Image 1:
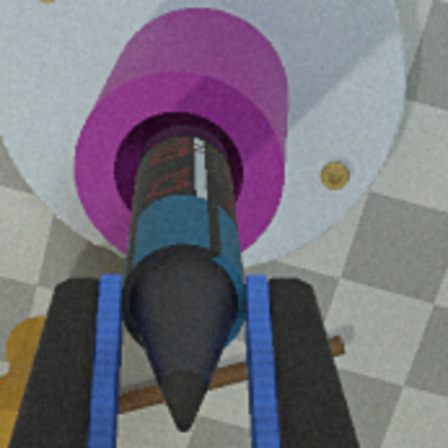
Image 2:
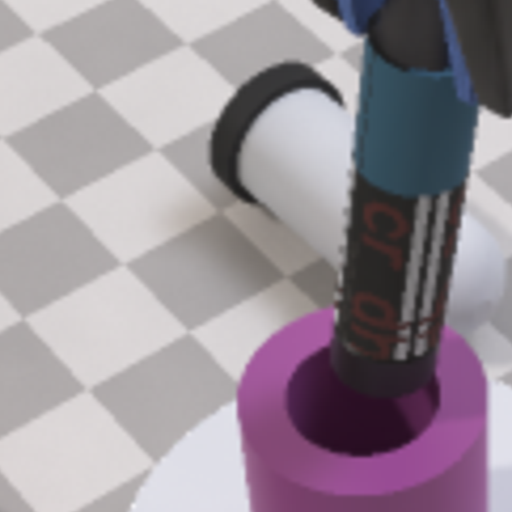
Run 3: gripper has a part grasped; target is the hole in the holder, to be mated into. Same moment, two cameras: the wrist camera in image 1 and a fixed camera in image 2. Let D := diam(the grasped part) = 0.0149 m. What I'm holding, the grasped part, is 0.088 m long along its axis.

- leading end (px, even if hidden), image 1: (183, 168)
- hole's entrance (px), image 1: (178, 173)
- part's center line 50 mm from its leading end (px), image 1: (183, 280)
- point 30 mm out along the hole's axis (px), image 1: (157, 249)
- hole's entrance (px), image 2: (362, 396)
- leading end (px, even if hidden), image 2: (382, 362)
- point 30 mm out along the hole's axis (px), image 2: (352, 244)
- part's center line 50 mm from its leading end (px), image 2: (421, 84)
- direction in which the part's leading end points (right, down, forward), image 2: [-0.10, 0.61, 0.79]
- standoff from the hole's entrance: 0.0054 m
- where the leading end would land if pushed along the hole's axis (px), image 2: (384, 387)
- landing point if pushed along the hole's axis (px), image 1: (186, 156)
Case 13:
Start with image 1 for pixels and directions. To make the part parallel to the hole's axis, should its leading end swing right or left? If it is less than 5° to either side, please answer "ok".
ok
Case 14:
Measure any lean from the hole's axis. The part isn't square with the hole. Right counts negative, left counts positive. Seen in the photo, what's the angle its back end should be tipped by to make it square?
4°
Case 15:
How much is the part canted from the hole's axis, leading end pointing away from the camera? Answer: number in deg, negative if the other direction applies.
6
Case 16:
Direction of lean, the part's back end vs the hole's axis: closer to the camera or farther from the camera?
closer
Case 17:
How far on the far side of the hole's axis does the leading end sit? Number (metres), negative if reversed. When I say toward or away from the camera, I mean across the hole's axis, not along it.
-0.0033
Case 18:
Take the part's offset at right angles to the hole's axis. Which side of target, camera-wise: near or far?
Near.
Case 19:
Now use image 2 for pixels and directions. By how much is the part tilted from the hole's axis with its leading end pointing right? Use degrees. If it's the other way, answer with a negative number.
-7
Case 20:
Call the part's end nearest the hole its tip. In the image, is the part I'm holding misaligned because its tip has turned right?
No
